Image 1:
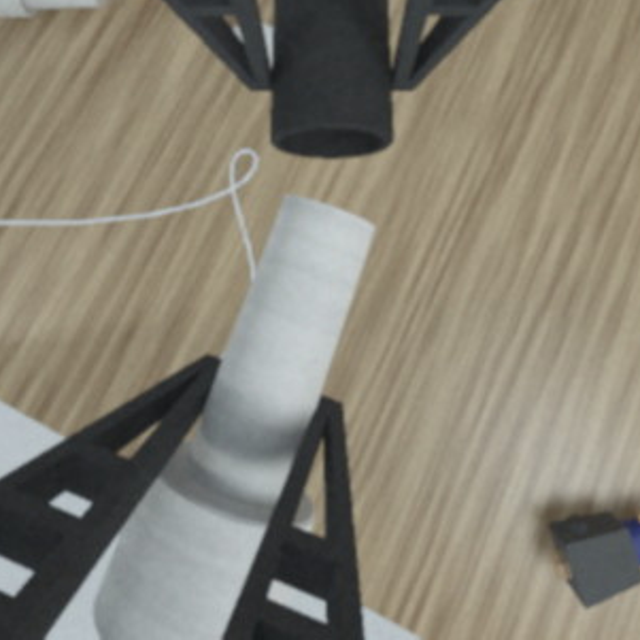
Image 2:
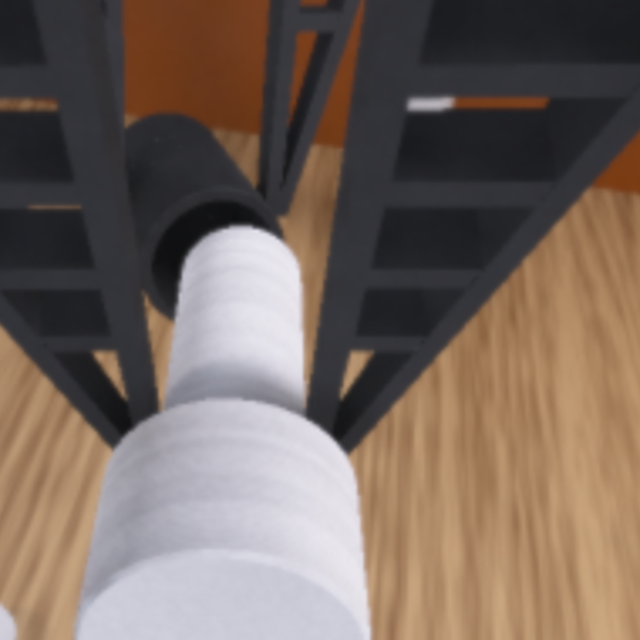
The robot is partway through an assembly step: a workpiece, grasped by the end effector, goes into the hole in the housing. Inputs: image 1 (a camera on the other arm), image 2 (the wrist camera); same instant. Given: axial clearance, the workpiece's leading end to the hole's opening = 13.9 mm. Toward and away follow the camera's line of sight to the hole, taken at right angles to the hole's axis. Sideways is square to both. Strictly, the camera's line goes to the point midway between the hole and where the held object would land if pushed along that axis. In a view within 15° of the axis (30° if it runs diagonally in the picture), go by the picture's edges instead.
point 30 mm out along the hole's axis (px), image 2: (278, 365)
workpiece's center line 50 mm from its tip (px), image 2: (228, 524)
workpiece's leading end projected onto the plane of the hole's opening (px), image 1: (329, 138)
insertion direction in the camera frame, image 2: [-0.31, -0.67, 0.67]
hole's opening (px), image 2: (214, 262)
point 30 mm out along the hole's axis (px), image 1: (332, 304)
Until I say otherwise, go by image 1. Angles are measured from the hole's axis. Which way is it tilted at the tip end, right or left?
right
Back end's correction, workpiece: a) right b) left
a
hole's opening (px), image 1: (332, 144)
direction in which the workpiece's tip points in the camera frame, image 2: [0.04, -0.71, 0.70]
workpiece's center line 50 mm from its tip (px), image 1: (225, 506)
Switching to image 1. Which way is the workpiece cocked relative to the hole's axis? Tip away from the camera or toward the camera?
toward
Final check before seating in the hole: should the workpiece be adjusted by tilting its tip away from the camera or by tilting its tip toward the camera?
It should be adjusted by tilting its tip 2° away from the camera.
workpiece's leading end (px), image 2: (241, 282)
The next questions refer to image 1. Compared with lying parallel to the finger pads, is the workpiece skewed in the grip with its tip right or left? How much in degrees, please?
right, 2°
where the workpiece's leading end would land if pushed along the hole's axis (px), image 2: (213, 239)
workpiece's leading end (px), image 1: (329, 212)
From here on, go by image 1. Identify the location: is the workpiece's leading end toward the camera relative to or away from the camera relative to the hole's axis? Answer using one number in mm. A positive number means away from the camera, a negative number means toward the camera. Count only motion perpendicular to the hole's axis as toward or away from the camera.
-4
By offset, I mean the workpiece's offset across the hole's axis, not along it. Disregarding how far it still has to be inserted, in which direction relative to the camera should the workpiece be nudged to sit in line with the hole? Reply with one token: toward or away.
away
